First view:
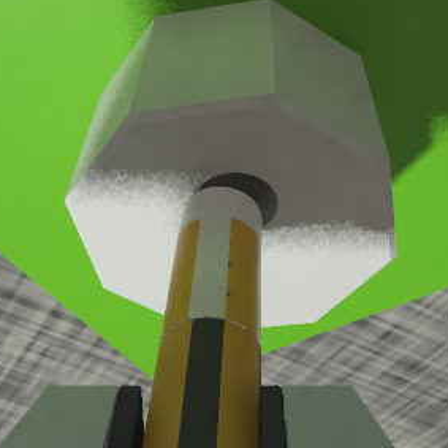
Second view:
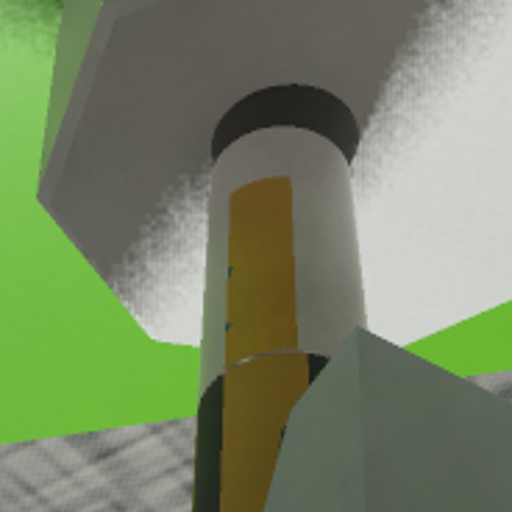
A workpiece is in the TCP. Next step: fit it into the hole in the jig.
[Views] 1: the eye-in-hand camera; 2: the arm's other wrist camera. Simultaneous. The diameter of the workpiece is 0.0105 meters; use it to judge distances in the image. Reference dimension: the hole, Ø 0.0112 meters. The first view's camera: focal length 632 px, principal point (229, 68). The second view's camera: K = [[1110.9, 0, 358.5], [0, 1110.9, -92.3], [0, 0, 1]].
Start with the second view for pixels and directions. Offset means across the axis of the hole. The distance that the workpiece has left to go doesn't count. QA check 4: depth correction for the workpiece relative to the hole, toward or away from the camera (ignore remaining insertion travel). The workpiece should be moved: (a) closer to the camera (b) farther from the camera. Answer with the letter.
a
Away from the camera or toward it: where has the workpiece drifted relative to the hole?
Away from it
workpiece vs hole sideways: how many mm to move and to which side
0.8 mm, right
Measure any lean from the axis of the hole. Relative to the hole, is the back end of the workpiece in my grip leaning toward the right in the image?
No
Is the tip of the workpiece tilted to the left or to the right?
The tip is tilted to the right.
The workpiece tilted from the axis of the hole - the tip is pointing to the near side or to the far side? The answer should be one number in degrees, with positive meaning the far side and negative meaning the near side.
2
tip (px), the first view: (221, 216)
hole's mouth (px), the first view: (235, 204)
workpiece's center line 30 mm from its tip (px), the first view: (202, 443)
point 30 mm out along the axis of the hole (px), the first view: (229, 436)
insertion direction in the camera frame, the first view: [0.03, -0.54, 0.84]
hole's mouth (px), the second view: (285, 144)
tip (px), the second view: (280, 179)
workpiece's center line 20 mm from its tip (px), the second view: (287, 405)
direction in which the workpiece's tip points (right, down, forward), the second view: [-0.08, -0.45, 0.89]
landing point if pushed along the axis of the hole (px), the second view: (278, 163)
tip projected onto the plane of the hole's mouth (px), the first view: (222, 206)
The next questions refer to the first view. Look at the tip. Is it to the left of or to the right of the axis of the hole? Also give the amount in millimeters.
left, 1.8 mm
